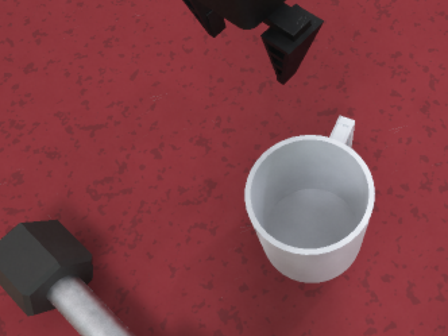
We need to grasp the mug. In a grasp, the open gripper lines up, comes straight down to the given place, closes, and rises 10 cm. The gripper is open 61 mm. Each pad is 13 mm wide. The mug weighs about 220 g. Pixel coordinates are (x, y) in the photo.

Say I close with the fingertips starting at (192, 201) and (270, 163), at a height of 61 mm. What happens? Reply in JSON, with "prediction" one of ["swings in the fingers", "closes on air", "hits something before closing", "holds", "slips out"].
{"prediction": "hits something before closing"}
